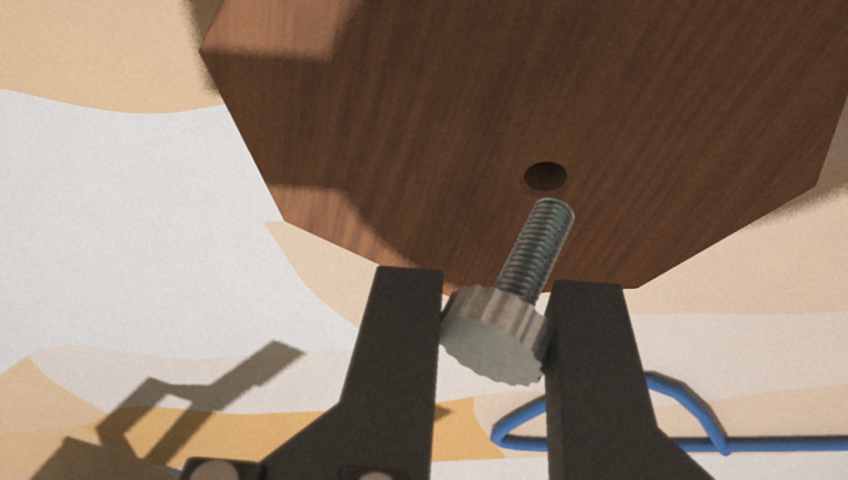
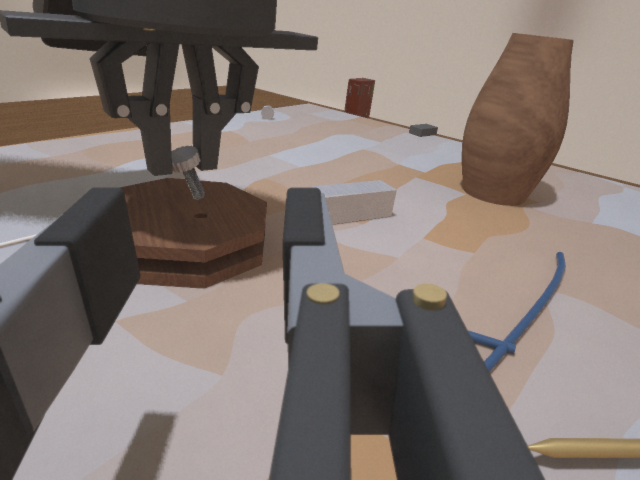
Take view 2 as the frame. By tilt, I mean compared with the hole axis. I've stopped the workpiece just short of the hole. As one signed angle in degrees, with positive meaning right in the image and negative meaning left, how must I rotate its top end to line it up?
18.3°
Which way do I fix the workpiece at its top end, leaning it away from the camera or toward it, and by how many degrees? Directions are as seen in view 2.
Away from the camera, 13.1°
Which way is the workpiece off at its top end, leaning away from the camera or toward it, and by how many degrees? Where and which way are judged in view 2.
Toward the camera, 13.1°
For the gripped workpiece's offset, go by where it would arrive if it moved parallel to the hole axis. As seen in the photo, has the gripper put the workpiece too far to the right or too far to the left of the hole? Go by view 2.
It has put it too far to the left.
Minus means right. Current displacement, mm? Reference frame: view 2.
0.7 mm
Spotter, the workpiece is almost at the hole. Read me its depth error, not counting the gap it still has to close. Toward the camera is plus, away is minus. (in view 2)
-2.8 mm
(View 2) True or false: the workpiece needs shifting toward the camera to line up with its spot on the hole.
True
